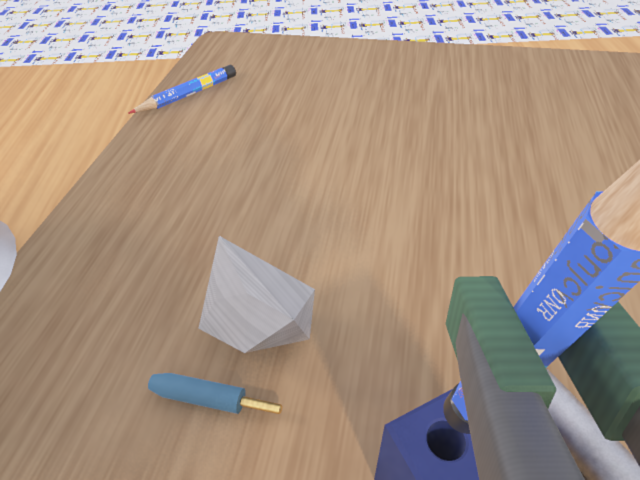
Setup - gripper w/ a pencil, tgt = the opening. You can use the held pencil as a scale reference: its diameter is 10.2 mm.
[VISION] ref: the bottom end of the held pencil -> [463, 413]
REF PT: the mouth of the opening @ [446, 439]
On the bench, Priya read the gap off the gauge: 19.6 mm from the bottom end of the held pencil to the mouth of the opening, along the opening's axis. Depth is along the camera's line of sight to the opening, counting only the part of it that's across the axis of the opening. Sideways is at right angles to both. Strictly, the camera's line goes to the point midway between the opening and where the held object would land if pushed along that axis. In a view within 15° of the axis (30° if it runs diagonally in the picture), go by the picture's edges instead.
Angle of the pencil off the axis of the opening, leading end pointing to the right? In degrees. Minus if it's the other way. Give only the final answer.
-5

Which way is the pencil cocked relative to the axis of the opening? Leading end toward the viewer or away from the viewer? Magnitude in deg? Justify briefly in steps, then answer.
If it were straight, the pencil would be seen about 25° from end-on
It's seen about 23° from end-on
Its upper end leans 25 - 23 = 2° toward the viewer, so its leading end points away from the viewer
Answer: Away, 2 degrees

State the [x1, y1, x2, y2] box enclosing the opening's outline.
[426, 419, 466, 460]

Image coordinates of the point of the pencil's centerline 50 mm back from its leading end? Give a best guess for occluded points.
[544, 319]

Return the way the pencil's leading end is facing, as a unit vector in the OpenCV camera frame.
[0.00, 0.60, 0.80]

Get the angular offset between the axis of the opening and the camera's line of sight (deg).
21 degrees

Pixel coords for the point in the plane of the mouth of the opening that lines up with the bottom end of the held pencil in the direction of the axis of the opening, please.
[449, 439]
